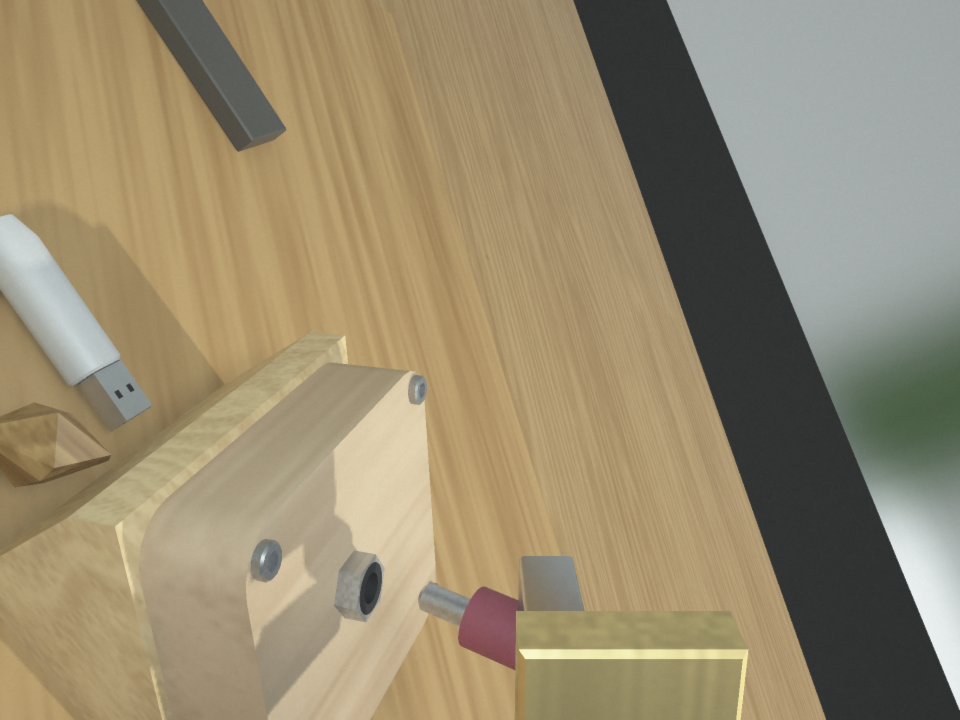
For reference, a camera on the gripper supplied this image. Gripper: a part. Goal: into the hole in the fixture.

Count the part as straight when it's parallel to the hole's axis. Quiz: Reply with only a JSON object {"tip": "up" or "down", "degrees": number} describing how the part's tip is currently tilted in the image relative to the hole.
{"tip": "up", "degrees": 11}
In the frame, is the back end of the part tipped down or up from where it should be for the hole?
down
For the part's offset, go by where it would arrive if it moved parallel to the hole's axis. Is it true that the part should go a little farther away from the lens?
No
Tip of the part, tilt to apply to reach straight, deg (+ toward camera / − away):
4°
